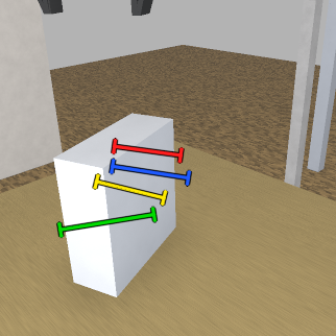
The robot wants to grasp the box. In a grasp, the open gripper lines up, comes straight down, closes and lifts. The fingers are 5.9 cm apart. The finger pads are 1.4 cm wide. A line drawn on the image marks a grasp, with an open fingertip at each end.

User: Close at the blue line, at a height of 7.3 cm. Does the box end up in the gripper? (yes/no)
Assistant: no
